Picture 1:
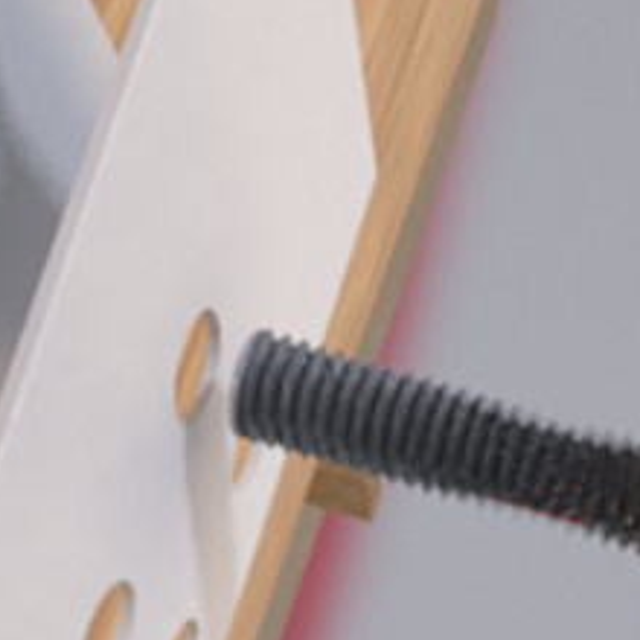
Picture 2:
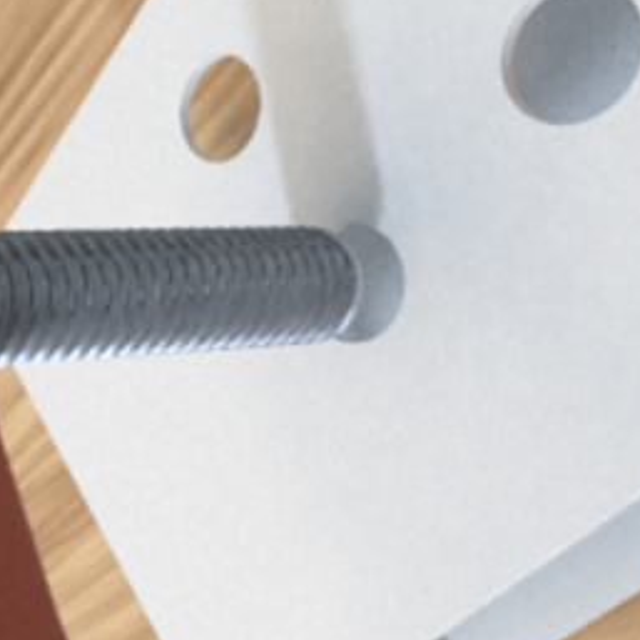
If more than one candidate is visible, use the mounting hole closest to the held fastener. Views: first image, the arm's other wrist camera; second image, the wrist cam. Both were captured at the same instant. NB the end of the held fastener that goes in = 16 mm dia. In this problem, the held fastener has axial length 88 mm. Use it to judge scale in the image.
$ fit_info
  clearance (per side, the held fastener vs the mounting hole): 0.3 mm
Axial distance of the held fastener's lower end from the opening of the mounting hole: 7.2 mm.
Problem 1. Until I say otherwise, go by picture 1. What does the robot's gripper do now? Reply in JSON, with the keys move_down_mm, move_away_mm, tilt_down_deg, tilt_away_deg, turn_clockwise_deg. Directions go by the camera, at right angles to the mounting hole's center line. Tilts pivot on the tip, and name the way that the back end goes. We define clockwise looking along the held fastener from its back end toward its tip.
{"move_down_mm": 0.0, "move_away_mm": -0.1, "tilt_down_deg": 0, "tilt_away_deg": 0, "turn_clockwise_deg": 0}
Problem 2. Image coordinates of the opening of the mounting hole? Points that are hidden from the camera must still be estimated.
(198, 368)
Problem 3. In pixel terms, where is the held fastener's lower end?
(247, 383)
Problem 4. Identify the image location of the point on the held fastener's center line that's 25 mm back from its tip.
(418, 433)
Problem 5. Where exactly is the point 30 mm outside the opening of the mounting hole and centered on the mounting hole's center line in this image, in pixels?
(403, 428)
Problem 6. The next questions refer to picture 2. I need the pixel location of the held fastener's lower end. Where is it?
(315, 284)
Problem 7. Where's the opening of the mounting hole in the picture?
(351, 283)
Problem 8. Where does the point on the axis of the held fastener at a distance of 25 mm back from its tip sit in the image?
(176, 290)
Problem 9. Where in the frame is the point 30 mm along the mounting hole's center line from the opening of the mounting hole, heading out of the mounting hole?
(189, 290)
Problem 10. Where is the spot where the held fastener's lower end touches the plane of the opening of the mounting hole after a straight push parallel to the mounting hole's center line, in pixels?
(351, 282)
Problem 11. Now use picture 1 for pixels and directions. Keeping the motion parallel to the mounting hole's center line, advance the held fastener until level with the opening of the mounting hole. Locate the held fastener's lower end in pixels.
(198, 368)
